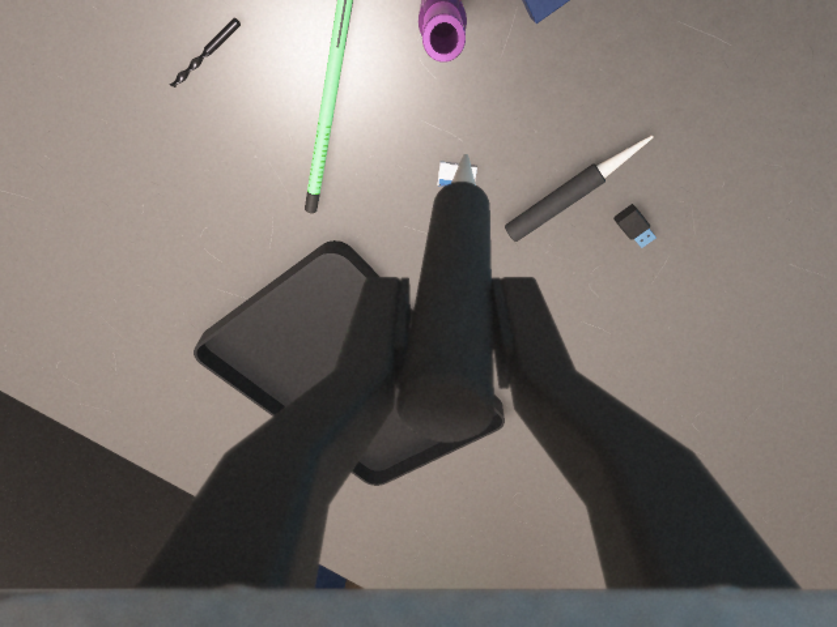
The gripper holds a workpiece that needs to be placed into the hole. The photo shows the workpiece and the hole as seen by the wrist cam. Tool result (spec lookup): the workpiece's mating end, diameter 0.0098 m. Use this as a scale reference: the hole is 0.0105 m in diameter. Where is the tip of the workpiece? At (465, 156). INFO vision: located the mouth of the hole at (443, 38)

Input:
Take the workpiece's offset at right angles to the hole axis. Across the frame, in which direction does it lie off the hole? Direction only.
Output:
right
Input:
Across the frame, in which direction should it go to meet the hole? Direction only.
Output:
left
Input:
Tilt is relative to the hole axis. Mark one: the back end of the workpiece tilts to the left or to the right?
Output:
left
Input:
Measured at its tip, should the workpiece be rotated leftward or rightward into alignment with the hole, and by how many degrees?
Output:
Leftward, 4.4°
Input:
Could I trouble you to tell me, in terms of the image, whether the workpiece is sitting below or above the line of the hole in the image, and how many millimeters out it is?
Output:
Below, 25 mm
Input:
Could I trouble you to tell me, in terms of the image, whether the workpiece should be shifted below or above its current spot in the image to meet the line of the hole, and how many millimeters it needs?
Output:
Above, 25 mm
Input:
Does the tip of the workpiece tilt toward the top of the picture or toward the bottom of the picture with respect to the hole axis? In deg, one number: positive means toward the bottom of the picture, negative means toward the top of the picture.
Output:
0.1
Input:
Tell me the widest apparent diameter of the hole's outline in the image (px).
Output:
32 px
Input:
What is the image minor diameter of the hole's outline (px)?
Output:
28 px
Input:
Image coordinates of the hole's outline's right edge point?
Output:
(458, 38)
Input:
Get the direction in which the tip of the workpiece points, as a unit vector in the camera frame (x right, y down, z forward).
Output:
[0.08, -0.60, 0.80]
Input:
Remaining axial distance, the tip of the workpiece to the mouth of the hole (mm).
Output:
Hard to tell from nearly end-on: about 41 to 63 mm. A side view would settle it.
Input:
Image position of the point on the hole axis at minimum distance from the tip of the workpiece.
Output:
(446, 70)
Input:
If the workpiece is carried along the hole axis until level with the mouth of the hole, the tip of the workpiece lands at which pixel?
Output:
(459, 109)
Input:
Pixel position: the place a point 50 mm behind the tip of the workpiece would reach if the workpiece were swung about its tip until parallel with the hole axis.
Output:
(476, 232)
